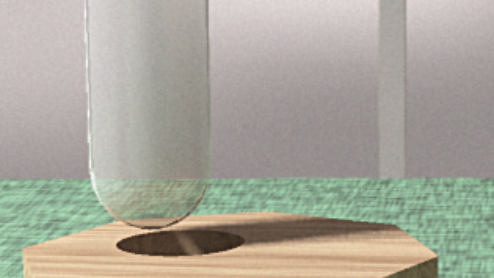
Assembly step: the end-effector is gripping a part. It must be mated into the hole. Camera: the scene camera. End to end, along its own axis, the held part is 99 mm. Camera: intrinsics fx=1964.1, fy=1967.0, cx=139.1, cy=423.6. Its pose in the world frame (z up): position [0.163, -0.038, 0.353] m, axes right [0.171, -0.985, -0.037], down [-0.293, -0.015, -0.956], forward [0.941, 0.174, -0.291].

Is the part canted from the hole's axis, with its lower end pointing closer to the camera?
yes

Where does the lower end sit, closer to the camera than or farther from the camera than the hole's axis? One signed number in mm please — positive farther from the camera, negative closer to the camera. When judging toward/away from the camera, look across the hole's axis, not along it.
+2

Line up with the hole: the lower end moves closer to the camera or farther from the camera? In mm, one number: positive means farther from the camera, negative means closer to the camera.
-2

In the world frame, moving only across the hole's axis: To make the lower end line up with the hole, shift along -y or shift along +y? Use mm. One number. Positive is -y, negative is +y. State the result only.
+6

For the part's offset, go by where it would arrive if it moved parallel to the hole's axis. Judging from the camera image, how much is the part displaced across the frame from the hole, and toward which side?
5 mm toward the left

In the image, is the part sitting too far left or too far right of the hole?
Left

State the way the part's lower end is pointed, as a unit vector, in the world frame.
[-0.04, 0.01, -1.00]

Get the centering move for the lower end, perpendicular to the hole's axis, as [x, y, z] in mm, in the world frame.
[-1.2, -5.7, 0.0]

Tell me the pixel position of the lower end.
[151, 227]

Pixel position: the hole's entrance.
[180, 242]

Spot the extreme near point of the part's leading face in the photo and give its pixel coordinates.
[151, 229]

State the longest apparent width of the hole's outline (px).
129 px

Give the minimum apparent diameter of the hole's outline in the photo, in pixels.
26 px

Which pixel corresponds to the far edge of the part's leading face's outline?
[151, 225]

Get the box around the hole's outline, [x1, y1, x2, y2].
[116, 229, 244, 256]

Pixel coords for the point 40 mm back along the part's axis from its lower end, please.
[146, 16]

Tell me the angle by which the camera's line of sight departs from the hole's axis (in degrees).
78 degrees

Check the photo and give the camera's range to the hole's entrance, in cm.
38.0 cm

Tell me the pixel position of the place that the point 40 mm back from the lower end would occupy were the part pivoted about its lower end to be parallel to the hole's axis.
[144, 17]

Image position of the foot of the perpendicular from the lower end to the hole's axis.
[179, 229]

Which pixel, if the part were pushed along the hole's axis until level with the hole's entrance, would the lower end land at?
[152, 241]

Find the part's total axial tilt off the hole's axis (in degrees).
2 degrees
